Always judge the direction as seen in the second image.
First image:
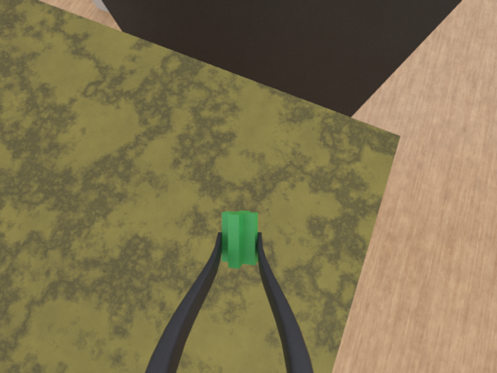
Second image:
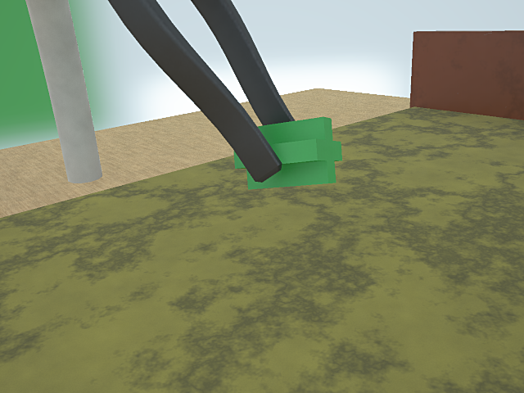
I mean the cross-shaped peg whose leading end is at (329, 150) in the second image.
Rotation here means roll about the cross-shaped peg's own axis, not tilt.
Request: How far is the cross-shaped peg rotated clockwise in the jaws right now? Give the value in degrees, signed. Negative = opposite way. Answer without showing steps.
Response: +16

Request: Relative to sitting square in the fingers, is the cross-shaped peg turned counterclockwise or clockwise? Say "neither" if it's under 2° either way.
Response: clockwise
